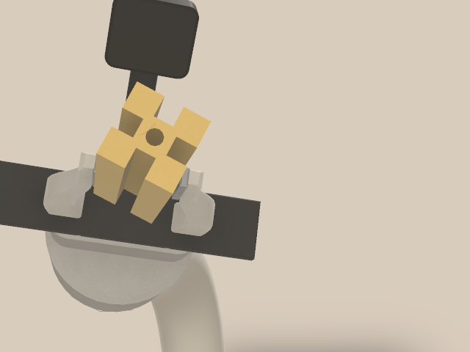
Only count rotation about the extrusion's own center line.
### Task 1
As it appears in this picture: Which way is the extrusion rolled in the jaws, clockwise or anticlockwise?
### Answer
clockwise
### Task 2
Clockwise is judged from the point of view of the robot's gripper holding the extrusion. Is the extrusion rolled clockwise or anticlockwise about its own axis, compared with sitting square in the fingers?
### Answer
anticlockwise
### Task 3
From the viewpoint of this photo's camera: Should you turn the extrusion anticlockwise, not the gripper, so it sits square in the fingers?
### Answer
yes
